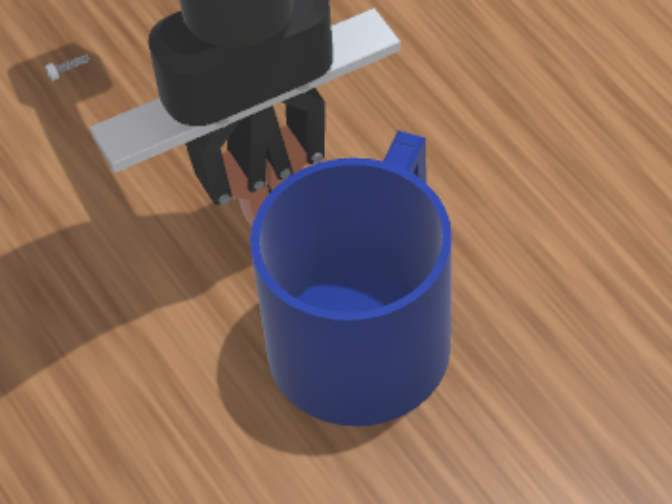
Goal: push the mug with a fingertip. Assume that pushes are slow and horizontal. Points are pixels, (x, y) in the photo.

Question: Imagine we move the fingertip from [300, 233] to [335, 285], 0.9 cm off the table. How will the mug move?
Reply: It slides along with almost no turn.
